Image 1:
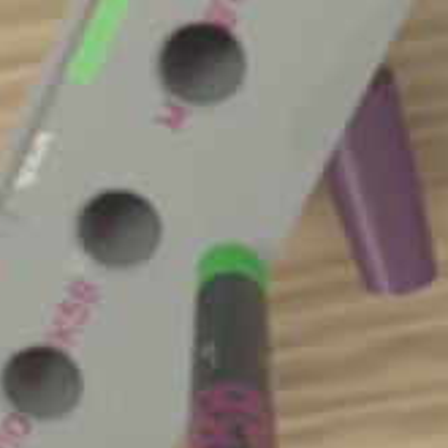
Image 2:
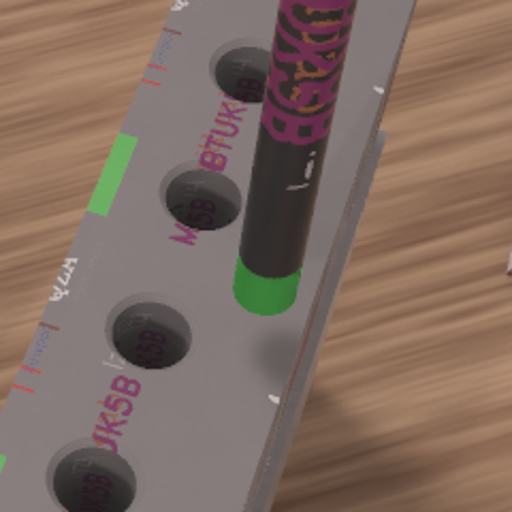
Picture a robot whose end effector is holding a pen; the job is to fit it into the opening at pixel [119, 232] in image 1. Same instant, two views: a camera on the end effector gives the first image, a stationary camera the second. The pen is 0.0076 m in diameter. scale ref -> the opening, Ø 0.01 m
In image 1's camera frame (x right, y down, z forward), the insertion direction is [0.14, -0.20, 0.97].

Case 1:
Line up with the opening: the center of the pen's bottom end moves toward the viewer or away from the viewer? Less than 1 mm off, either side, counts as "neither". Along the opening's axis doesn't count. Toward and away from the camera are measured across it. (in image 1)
neither

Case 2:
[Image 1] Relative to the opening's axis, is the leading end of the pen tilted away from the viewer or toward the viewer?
away

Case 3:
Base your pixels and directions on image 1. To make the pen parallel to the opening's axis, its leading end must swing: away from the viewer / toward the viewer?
toward

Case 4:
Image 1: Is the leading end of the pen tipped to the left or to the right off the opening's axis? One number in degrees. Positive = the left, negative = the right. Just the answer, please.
-1
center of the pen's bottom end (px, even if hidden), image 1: (230, 271)
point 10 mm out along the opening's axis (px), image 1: (114, 268)
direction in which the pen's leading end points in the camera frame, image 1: [0.17, -0.16, 0.97]
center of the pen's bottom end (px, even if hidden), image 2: (263, 294)
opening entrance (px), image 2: (152, 331)
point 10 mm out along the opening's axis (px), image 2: (160, 286)
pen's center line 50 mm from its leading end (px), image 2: (316, 9)
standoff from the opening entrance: 8.0 mm
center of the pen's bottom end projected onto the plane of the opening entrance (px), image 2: (254, 330)
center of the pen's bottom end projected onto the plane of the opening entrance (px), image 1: (228, 242)

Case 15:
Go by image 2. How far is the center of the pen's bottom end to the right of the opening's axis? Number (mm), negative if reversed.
12.3

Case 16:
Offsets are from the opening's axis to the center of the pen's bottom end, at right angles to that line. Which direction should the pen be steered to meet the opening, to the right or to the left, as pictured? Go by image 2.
It should be steered to the left.
